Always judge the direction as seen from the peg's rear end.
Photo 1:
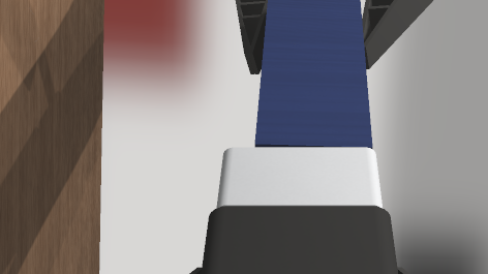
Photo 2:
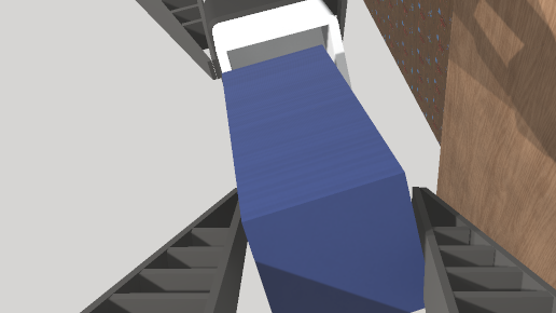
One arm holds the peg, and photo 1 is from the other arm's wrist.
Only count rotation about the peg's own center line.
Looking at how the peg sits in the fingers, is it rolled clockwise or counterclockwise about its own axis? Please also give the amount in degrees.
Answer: counterclockwise, 13.3°
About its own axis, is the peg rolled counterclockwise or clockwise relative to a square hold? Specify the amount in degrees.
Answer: counterclockwise, 13.3°
